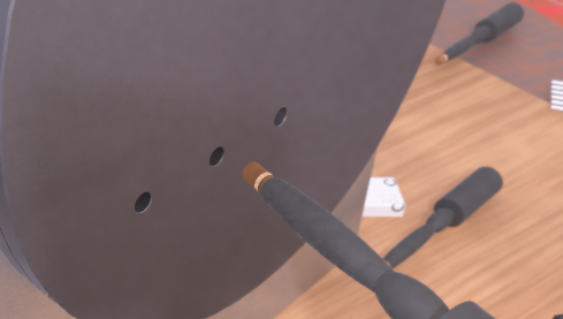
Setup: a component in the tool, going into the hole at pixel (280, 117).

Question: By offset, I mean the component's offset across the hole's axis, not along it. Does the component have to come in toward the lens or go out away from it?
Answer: out
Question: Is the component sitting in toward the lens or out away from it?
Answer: in
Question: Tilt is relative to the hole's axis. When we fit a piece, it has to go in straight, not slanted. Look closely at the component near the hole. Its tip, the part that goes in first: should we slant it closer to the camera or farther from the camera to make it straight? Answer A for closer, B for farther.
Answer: A
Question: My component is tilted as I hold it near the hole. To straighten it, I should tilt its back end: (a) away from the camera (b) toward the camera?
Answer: a
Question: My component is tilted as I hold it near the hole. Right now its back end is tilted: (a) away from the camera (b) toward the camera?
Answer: b
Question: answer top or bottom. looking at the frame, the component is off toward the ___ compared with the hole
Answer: bottom
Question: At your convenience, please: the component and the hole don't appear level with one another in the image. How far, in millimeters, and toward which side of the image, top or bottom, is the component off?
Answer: Toward the bottom, 13 mm
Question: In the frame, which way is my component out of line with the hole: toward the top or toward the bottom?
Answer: bottom
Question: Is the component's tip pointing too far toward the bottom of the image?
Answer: No
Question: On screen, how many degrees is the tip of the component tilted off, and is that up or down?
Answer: 8°, up
